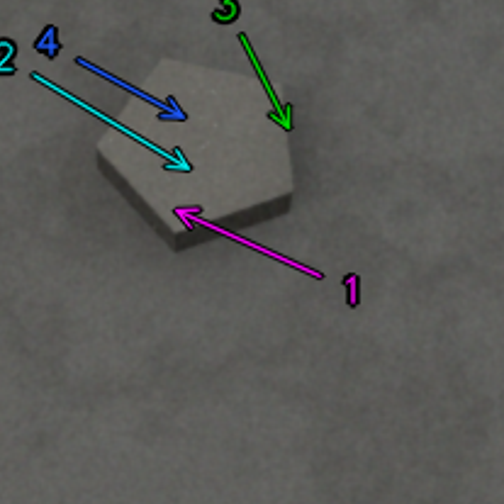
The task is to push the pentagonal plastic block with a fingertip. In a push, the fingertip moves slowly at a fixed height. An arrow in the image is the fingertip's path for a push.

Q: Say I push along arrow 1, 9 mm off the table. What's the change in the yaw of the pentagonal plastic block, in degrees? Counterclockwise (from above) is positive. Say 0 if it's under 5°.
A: -32
